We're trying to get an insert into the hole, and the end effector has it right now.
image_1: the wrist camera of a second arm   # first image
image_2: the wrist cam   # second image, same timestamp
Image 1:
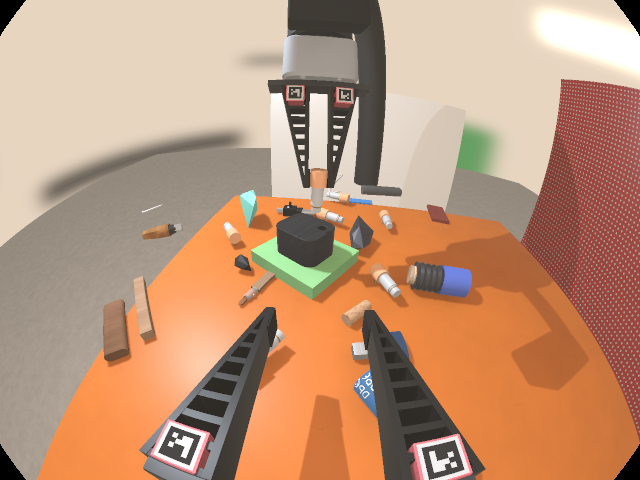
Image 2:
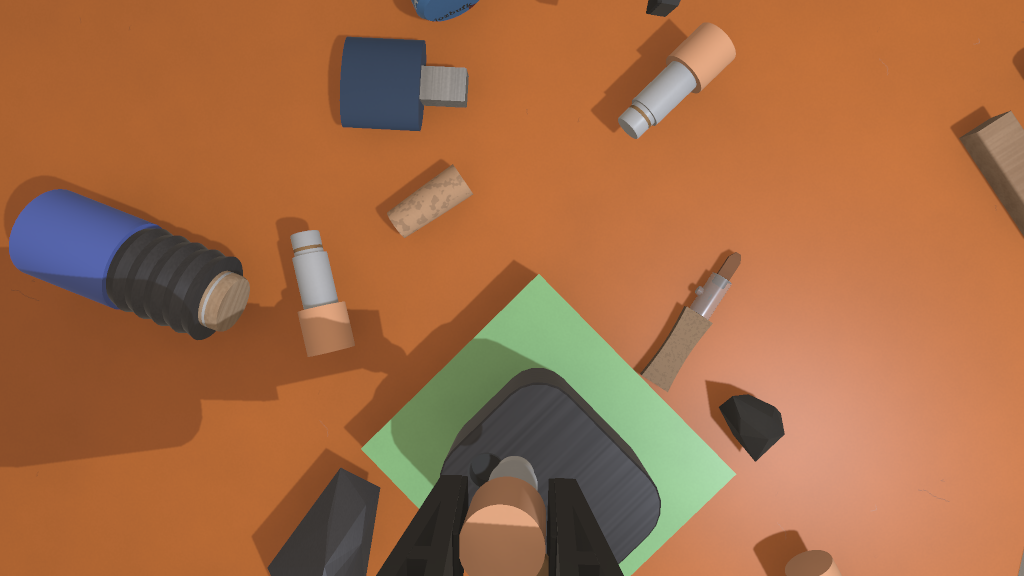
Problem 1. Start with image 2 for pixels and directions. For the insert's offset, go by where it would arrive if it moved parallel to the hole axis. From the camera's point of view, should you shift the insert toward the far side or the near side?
The far side
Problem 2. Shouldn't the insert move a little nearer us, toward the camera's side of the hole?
No
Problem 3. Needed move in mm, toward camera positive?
-7 mm
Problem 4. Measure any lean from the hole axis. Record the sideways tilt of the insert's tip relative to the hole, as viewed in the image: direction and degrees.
Right, 1.8°
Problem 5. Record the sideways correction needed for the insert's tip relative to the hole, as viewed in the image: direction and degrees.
Left, 1.8°
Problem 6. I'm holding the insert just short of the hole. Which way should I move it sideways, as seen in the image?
Left.
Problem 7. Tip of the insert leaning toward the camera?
Yes
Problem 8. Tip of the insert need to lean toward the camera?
No
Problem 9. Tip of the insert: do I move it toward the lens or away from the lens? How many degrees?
Away from the lens, 1.6°
